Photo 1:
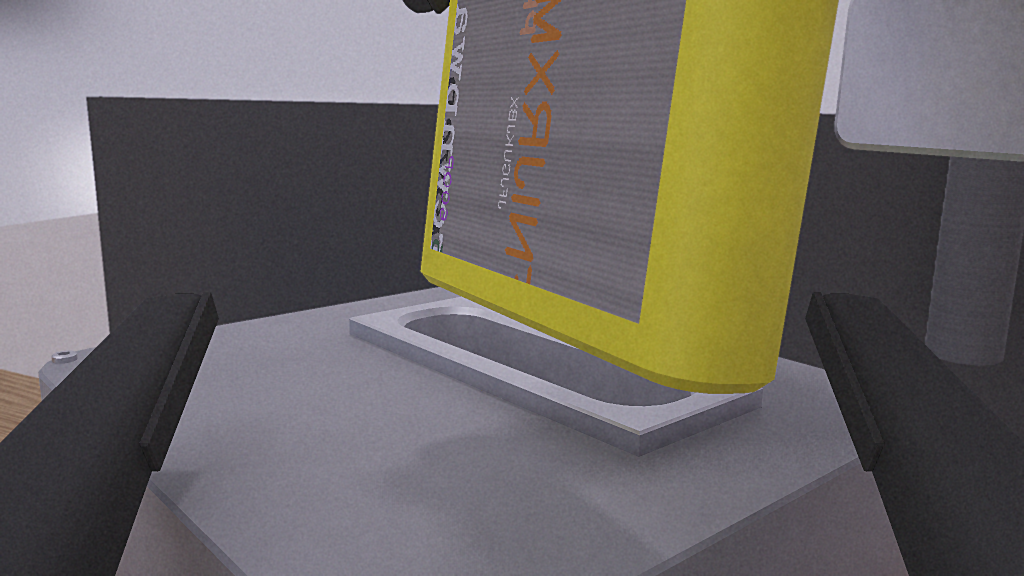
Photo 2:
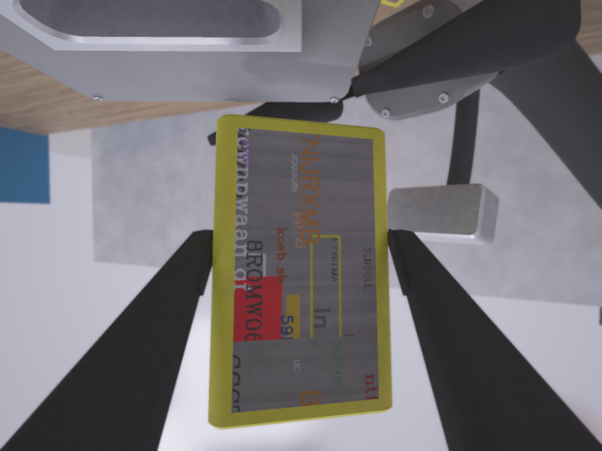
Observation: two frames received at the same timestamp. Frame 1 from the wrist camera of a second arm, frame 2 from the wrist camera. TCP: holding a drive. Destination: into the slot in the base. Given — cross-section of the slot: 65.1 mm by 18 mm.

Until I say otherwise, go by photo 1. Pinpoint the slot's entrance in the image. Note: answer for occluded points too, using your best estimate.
(531, 347)
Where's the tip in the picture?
(559, 322)
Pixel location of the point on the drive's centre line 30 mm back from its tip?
(593, 64)
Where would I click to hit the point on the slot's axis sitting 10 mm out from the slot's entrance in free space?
(532, 293)
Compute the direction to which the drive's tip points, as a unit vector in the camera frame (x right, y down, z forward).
[-0.12, 0.98, 0.14]
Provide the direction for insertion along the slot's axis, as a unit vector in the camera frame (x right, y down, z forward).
[-0.01, 0.97, 0.23]
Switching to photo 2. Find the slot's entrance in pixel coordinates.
(156, 23)
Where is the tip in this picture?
(303, 127)
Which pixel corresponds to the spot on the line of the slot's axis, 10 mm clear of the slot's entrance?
(157, 61)
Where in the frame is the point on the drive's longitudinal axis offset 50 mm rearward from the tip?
(303, 266)
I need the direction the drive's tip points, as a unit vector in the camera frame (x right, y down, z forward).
[0.00, -0.99, 0.11]
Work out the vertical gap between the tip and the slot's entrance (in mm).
18.6 mm
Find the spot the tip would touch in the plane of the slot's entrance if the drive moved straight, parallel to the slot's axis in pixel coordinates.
(304, 75)
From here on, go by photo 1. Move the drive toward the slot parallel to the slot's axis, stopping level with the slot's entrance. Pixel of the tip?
(555, 467)
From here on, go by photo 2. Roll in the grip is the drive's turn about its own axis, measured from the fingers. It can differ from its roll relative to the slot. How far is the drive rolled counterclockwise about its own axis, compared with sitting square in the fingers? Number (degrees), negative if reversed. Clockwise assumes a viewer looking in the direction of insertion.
-12
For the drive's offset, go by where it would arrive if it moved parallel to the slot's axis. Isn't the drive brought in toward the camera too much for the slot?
No
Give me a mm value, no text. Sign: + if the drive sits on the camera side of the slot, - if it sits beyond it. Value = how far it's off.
-23.4
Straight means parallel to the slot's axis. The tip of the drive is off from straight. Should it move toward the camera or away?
toward
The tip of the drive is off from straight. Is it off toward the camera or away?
away
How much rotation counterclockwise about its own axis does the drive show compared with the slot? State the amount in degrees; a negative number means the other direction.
-12
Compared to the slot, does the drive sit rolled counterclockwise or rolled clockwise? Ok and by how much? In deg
Clockwise, 12°
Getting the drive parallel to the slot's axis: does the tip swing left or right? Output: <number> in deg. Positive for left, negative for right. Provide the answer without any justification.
1
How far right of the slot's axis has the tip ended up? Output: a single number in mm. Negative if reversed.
44.1
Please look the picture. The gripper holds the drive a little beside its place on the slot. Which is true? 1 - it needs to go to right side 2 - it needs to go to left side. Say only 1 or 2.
2
